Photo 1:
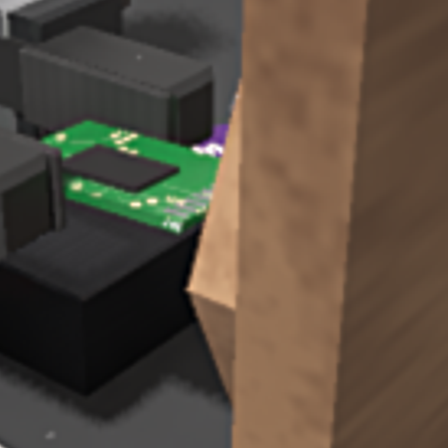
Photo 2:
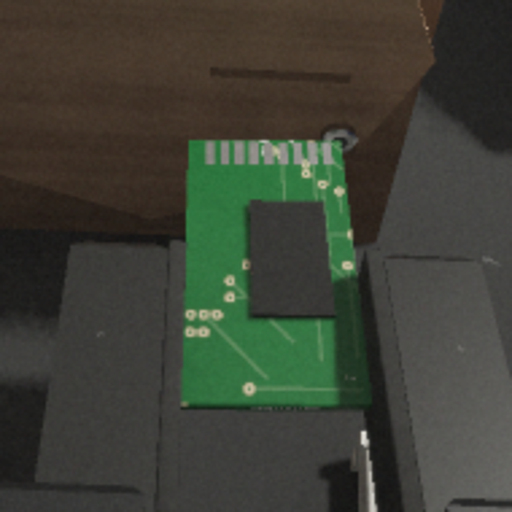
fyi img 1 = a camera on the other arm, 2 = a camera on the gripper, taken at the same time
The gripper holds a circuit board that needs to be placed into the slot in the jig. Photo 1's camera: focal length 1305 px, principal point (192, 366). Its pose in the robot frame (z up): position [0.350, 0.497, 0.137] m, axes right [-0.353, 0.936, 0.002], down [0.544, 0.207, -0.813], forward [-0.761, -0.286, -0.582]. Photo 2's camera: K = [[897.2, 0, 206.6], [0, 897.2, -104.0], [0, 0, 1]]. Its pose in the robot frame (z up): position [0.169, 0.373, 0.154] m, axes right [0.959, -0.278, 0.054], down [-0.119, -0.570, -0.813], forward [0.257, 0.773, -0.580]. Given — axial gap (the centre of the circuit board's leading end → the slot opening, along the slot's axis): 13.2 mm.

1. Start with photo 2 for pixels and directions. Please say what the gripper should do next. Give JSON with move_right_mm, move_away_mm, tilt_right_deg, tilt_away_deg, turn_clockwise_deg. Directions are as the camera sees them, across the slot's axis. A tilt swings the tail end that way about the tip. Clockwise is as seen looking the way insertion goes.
{"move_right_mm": 3.0, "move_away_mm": 0.7, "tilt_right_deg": 0, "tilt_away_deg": -4, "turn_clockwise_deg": 4}

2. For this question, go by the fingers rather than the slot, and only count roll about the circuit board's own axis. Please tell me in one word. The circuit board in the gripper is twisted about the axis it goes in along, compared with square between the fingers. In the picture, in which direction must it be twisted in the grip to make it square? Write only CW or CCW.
CW

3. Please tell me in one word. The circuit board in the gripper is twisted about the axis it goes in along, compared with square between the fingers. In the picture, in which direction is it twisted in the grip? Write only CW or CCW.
CCW
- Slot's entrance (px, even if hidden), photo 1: (298, 243)
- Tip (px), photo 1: (228, 201)
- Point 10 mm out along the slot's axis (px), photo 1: (234, 219)
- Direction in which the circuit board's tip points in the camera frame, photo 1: [0.79, 0.30, -0.53]
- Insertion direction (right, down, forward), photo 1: [0.79, 0.36, -0.49]
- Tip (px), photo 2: (264, 143)
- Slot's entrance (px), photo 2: (280, 75)
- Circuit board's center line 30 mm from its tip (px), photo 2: (273, 366)
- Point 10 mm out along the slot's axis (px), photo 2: (284, 127)
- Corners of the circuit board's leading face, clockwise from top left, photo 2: (189, 139), (340, 140), (339, 146), (189, 146)
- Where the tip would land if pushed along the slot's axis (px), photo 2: (260, 73)
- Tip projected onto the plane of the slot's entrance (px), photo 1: (312, 231)

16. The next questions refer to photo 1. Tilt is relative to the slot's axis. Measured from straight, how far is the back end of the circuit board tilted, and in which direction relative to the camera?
2°, away from the camera

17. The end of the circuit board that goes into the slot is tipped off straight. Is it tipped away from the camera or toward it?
toward
